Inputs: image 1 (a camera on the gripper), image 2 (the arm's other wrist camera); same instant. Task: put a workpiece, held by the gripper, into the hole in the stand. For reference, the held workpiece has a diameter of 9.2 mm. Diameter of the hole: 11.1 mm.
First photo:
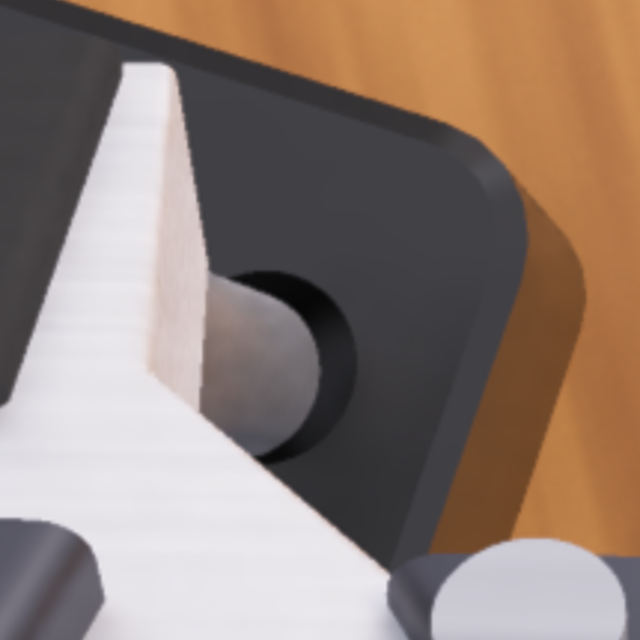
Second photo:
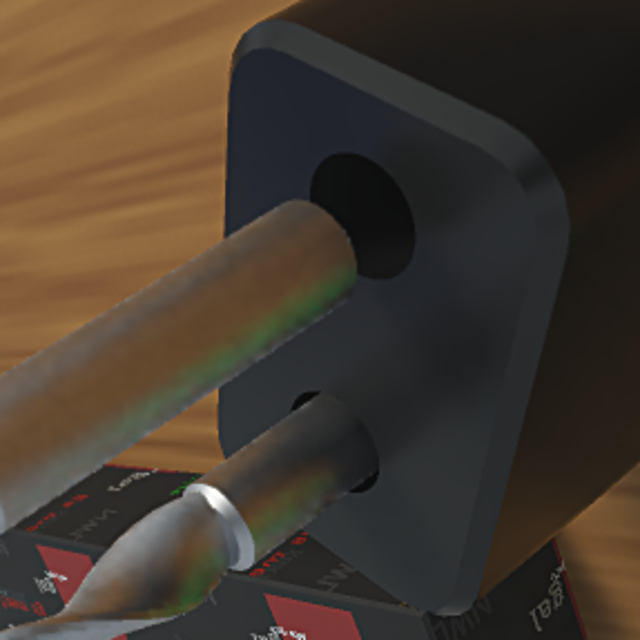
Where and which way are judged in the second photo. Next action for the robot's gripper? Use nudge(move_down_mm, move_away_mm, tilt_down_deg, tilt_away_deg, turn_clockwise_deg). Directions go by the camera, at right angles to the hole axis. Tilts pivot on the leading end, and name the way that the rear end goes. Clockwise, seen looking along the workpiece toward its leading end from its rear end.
nudge(-0.4, 0.6, 0, 0, 0)
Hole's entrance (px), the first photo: (261, 367)
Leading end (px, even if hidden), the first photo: (240, 375)
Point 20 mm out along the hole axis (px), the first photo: (180, 346)
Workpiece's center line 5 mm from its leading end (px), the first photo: (220, 370)
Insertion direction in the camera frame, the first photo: [-0.01, 0.24, 0.97]
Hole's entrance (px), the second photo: (361, 217)
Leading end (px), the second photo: (320, 249)
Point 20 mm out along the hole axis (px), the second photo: (183, 330)
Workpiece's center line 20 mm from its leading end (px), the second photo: (133, 368)
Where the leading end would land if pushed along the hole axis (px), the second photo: (368, 218)
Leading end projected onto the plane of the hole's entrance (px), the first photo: (260, 380)
